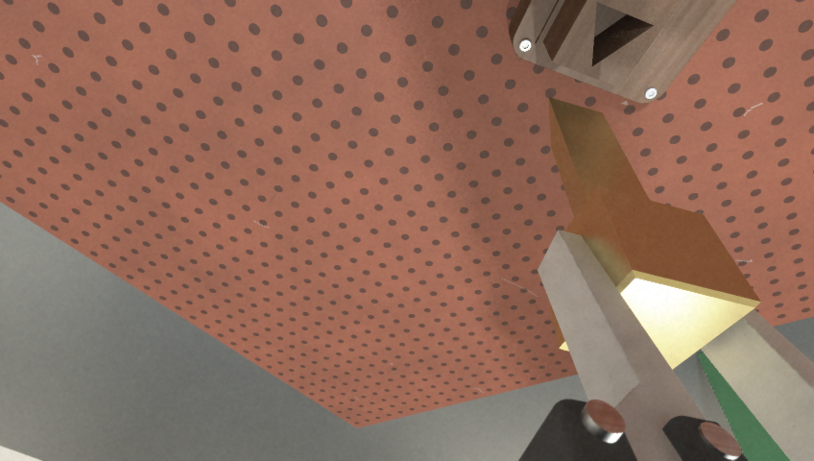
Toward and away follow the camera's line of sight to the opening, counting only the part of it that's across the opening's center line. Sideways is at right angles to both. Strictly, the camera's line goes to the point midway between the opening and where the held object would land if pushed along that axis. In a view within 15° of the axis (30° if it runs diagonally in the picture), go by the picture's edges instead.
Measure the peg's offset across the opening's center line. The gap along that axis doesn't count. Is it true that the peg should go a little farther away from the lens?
No

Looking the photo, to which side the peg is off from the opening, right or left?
Left

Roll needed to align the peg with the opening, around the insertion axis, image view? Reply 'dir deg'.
cw 3
